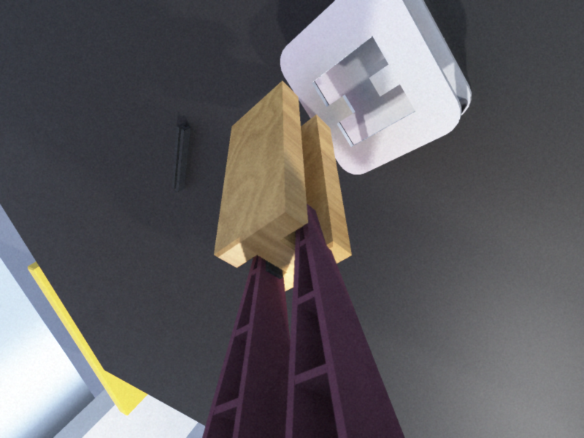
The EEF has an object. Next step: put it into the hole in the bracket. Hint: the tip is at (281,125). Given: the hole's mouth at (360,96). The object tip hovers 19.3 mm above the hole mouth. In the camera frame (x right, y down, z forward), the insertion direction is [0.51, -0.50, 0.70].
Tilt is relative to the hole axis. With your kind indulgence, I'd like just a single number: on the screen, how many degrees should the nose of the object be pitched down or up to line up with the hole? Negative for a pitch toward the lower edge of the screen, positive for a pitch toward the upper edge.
-28.8°
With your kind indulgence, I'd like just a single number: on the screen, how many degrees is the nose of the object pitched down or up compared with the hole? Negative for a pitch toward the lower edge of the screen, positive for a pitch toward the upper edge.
+28.8°
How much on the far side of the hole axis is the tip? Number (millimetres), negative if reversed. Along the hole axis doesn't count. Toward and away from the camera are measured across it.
+37.1
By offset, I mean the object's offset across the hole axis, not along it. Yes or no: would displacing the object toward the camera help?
Yes
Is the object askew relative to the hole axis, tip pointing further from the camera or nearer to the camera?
further
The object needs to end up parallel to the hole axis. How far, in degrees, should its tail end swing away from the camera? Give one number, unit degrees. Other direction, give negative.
+19.3
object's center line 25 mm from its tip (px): (281,155)
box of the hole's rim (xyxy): [313, 41, 412, 143]
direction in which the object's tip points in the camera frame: [-0.03, -0.73, 0.69]
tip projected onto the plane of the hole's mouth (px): (299,114)
